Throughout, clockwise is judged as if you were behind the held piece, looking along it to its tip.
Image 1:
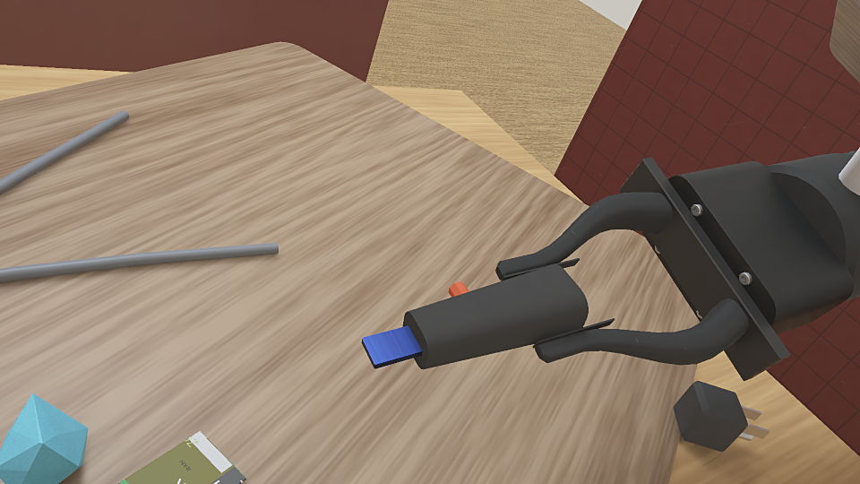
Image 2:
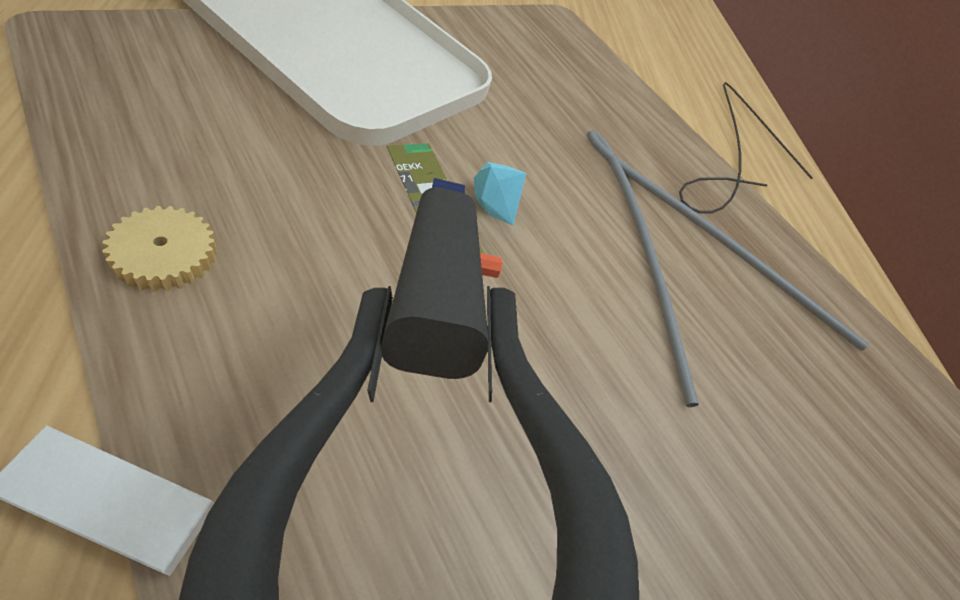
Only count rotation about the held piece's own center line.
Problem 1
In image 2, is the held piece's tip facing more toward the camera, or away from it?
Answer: Away
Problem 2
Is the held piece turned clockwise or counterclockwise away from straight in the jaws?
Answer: Clockwise
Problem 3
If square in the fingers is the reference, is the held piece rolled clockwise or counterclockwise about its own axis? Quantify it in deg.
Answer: 15° clockwise
